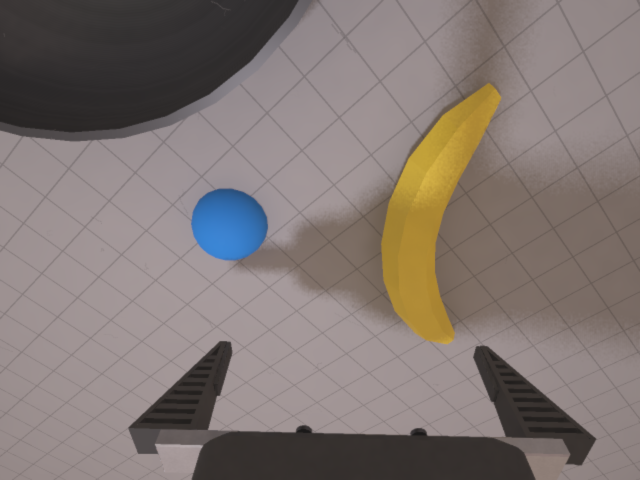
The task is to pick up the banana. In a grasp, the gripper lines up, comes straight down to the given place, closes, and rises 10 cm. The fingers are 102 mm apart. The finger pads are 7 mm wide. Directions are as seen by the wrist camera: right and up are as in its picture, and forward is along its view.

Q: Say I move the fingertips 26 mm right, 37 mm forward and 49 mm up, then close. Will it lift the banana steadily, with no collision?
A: Yes.

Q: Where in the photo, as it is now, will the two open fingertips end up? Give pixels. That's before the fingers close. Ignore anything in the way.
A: [297, 232] and [496, 234]

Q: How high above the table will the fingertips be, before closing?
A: 8 mm

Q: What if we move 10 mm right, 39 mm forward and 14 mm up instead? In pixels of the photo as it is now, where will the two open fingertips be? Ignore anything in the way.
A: [266, 299] and [463, 302]

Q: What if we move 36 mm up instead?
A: [232, 261] and [474, 265]

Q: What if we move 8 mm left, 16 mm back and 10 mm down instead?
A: [202, 382] and [469, 388]

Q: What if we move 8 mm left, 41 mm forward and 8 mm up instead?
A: [233, 310] and [427, 314]
